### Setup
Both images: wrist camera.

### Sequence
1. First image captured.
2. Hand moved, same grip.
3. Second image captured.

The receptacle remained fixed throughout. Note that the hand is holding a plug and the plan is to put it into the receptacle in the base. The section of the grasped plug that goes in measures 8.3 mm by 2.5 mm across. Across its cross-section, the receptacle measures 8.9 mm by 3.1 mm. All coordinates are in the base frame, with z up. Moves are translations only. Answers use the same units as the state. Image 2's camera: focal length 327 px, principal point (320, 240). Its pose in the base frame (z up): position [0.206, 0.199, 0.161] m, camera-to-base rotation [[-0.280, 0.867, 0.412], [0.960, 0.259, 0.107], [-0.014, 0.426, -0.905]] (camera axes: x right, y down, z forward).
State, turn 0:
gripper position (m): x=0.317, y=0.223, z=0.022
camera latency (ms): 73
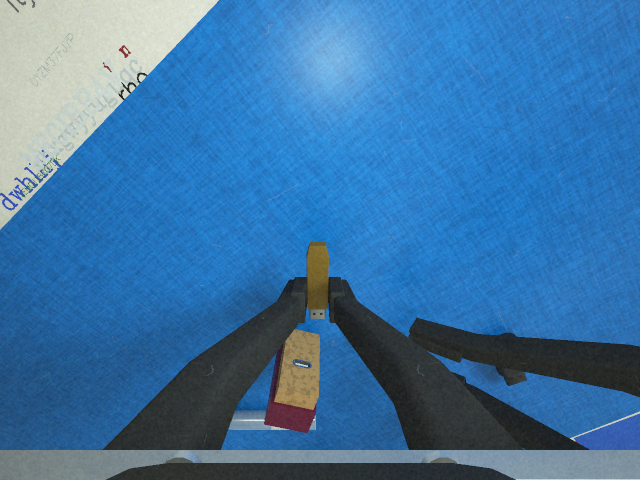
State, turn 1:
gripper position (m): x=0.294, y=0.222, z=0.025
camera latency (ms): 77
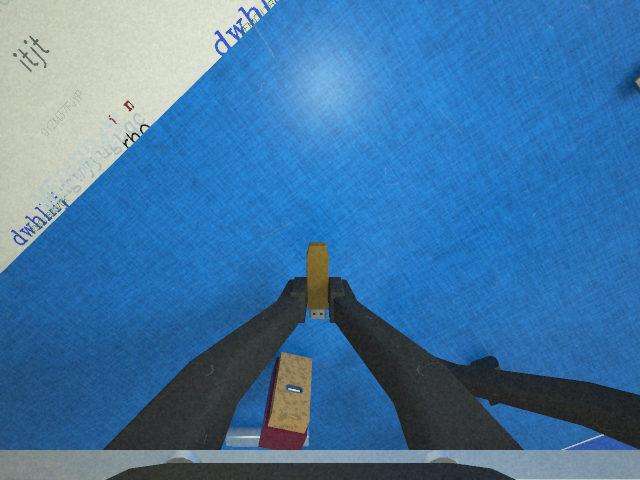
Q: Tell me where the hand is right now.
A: x=0.294, y=0.222, z=0.025

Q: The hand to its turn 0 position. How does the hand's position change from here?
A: x=0.023, y=0.001, z=-0.003

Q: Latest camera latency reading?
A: 77 ms

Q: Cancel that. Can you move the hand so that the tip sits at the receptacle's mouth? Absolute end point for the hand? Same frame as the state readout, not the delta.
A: x=0.343, y=0.223, z=0.028
